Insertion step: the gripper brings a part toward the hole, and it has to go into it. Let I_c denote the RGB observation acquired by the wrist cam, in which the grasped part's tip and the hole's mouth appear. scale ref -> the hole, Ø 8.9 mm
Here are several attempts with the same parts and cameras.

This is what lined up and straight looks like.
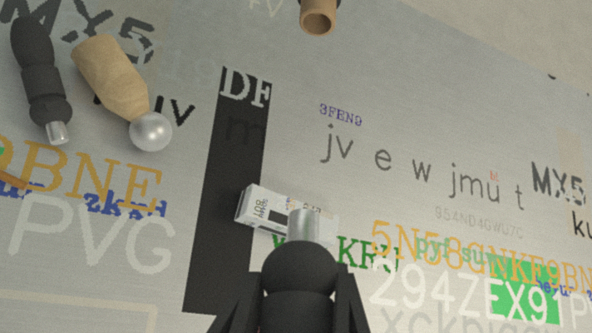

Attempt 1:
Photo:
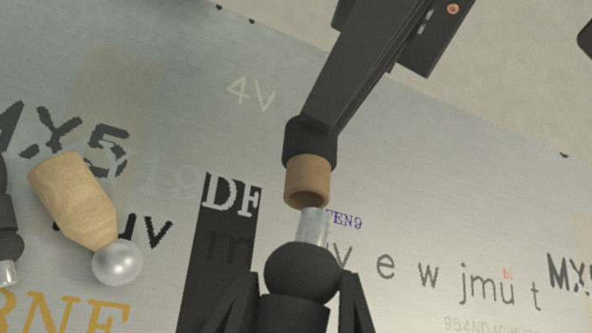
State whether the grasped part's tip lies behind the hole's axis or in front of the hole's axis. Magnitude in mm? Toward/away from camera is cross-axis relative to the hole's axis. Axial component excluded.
0.4 mm in front
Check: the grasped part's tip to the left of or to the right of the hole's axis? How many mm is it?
2.9 mm right
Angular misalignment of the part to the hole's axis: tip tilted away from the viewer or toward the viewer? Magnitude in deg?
13 degrees toward
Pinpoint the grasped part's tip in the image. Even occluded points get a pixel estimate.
[317, 213]
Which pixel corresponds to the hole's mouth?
[306, 200]
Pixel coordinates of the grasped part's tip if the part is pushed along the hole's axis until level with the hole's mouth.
[317, 200]

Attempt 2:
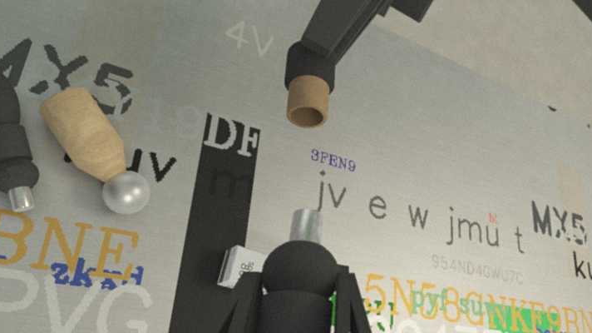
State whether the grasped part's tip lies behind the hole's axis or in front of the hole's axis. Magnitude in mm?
0.8 mm behind
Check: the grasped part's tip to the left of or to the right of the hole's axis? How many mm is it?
2.0 mm right
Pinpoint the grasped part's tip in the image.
[308, 215]
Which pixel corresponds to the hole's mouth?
[307, 117]
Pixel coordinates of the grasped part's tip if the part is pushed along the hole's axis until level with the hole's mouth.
[314, 119]

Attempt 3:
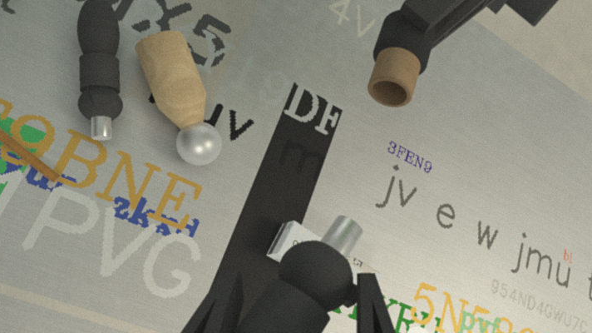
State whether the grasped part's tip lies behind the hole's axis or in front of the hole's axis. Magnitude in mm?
16.0 mm behind
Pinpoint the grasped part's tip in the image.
[350, 224]
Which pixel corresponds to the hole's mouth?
[389, 93]
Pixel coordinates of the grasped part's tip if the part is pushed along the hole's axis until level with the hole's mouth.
[379, 129]

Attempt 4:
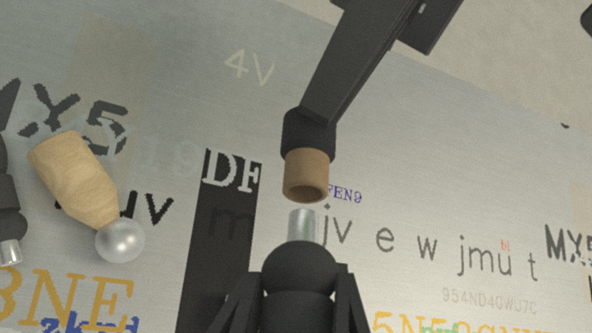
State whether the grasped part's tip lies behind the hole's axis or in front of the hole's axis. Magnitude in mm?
1.9 mm behind
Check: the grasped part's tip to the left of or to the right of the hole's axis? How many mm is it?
0.2 mm right
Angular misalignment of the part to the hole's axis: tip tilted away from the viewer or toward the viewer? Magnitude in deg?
0 degrees
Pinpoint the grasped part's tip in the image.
[304, 215]
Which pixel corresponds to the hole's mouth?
[305, 194]
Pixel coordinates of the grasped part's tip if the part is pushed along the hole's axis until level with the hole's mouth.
[305, 197]
